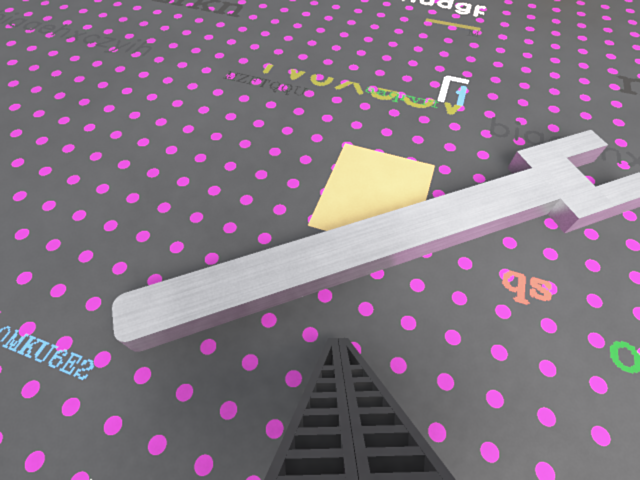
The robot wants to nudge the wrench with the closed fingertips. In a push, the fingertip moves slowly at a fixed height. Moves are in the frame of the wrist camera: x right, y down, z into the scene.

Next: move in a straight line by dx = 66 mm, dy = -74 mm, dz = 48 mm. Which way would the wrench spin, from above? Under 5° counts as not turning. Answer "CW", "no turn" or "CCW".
no turn
